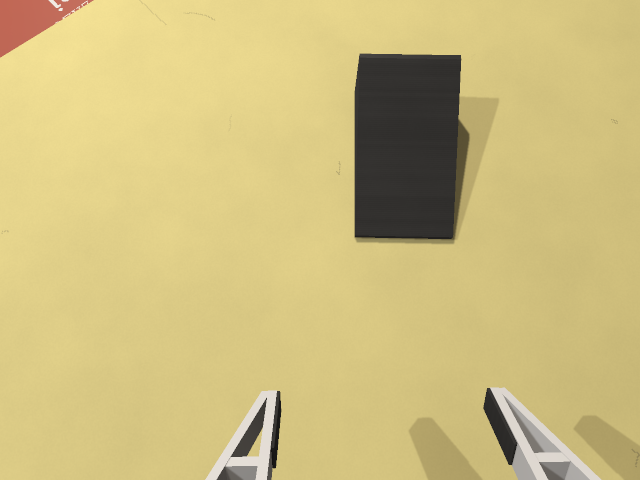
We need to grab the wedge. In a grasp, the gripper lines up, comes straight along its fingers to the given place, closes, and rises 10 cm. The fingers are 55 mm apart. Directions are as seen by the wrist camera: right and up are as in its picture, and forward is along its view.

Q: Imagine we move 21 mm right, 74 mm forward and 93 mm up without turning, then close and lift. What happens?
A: It's held firmly, and lifts cleanly.

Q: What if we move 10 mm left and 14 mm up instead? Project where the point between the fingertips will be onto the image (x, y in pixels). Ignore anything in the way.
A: (345, 348)

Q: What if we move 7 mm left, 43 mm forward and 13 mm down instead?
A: (348, 393)

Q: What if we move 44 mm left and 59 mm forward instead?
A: (253, 346)

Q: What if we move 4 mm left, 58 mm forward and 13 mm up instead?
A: (351, 313)

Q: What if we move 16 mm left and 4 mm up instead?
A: (324, 382)

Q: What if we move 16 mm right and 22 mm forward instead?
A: (423, 374)
